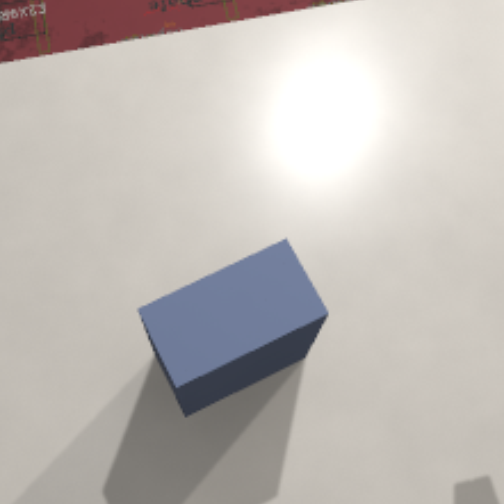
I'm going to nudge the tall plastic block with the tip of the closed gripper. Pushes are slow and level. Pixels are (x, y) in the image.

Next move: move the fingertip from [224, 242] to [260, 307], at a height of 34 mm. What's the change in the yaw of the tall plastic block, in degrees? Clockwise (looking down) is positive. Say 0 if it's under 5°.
28
